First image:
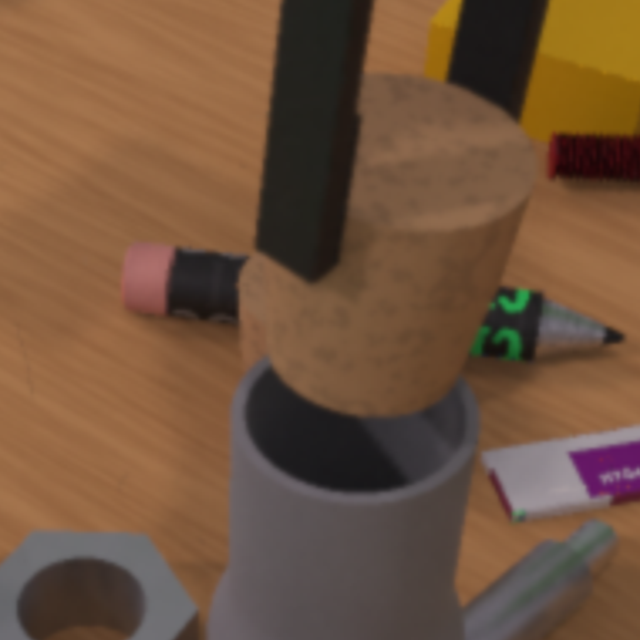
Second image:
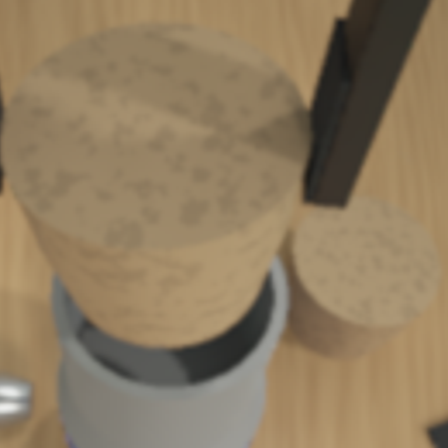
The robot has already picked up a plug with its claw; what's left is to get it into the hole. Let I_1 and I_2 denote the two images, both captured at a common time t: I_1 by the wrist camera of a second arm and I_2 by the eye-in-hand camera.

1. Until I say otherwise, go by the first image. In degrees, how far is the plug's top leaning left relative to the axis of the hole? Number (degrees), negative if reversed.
-5

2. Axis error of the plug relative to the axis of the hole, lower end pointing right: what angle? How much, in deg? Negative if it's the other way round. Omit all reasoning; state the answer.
-5

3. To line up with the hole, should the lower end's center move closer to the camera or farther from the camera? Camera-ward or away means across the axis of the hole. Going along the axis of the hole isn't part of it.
Closer

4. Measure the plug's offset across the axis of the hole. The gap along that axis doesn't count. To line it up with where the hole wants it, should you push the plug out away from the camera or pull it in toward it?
Pull in

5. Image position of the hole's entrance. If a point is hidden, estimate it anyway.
(355, 414)

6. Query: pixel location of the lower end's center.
(363, 349)

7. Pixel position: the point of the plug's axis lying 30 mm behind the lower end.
(399, 175)

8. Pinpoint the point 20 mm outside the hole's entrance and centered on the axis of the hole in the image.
(364, 310)

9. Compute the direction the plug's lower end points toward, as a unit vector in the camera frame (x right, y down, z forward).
[-0.07, 0.63, 0.77]

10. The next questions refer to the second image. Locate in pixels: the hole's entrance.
(169, 291)

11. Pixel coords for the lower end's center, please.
(164, 262)

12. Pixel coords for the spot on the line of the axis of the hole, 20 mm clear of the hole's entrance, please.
(174, 236)

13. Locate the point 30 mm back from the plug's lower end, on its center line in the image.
(155, 145)

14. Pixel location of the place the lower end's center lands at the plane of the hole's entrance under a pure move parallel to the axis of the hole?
(162, 293)

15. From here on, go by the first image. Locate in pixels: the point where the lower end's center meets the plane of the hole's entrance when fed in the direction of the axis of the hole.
(358, 409)

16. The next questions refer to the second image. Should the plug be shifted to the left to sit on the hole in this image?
No
